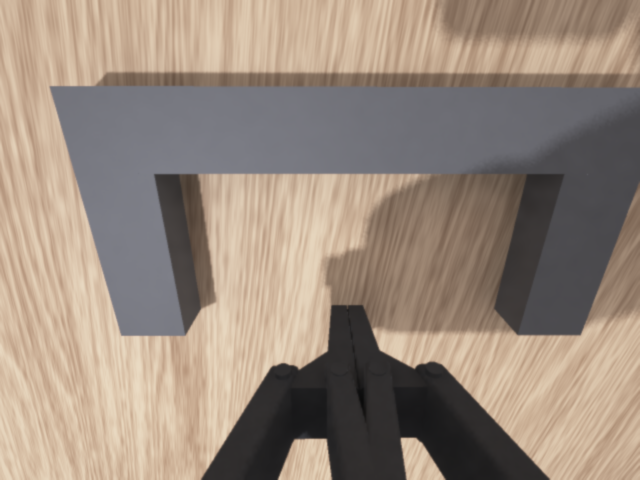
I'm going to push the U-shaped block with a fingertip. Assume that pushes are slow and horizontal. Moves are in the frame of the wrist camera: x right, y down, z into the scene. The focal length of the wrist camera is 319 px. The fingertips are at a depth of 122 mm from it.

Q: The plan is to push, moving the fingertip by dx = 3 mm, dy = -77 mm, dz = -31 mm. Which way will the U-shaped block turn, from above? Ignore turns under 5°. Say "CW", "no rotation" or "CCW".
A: no rotation

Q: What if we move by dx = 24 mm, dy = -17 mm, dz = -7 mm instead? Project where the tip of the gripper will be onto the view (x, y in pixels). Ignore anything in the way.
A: (415, 283)

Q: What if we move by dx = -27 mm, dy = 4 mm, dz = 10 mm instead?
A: (278, 329)
